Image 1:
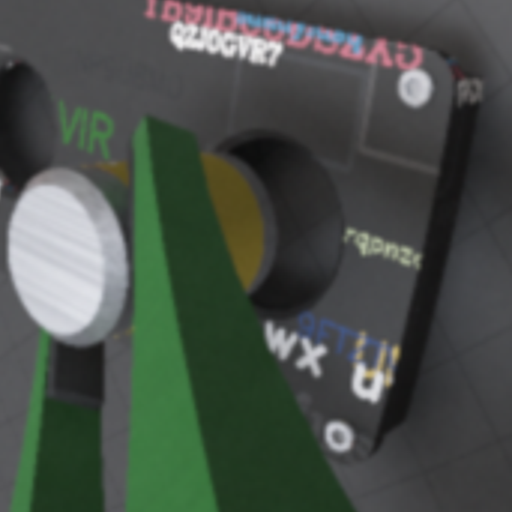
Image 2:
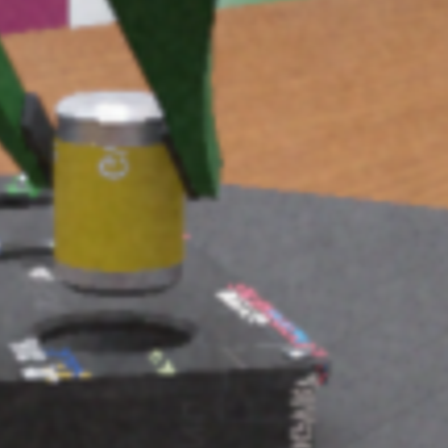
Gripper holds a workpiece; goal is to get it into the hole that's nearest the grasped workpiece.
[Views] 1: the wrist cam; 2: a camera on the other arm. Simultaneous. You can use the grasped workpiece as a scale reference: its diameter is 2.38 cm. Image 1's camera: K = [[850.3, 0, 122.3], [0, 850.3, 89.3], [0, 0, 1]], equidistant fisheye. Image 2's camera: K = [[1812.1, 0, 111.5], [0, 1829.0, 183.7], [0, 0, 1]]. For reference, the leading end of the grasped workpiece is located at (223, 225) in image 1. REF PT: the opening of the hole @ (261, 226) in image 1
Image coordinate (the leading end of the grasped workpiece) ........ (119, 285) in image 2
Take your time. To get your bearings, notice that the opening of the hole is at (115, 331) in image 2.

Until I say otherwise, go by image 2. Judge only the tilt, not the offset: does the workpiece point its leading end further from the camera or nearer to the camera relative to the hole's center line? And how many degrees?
0°
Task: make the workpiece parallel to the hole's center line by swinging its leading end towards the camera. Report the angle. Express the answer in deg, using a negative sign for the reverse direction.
0
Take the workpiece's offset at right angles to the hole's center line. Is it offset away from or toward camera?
Away
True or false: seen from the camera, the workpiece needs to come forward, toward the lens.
True
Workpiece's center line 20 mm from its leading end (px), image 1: (132, 244)
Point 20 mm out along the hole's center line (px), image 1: (179, 244)
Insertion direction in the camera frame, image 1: [0.73, -0.02, 0.69]
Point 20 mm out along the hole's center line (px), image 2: (116, 224)
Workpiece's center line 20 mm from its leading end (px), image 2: (119, 177)
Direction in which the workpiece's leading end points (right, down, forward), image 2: [0.00, 0.99, 0.17]
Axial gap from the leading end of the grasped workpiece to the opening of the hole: 8.3 mm
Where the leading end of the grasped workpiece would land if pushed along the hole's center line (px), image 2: (118, 329)
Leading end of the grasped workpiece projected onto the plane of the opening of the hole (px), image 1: (255, 218)
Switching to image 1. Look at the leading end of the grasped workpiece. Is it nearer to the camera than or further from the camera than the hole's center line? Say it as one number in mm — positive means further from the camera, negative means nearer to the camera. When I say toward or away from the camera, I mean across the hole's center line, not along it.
0.9
